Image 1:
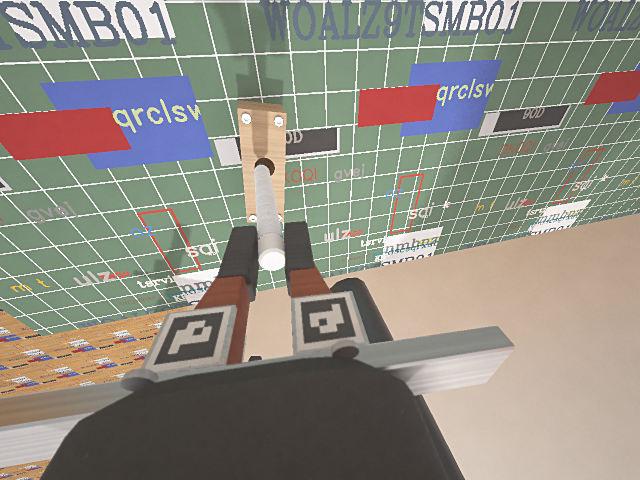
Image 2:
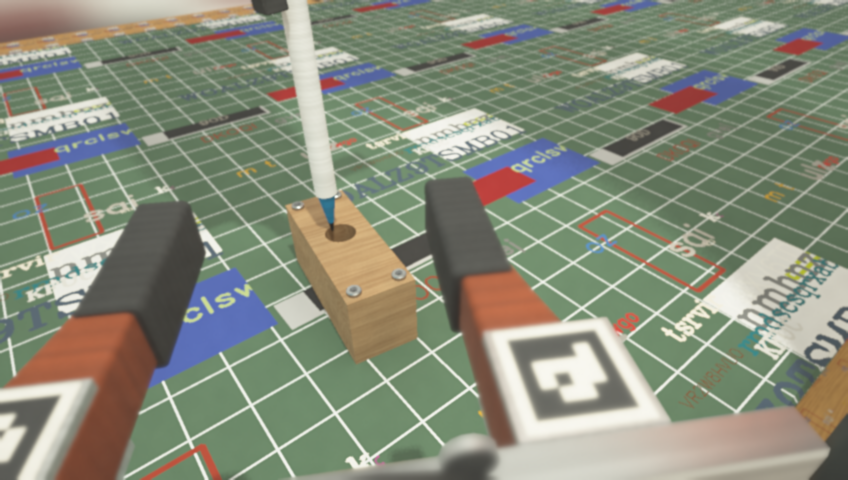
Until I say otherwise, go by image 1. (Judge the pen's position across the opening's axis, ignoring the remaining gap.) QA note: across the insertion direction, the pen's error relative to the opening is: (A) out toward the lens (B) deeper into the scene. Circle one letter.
A

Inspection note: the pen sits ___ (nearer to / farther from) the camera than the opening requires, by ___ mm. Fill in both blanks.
Nearer to, 4 mm

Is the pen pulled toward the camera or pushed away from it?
pulled

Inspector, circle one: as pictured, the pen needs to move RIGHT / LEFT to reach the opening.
Right

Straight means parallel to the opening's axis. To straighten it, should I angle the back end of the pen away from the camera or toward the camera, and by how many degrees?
Away from the camera, 3 degrees

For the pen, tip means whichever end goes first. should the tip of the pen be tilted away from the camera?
no

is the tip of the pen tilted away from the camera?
yes
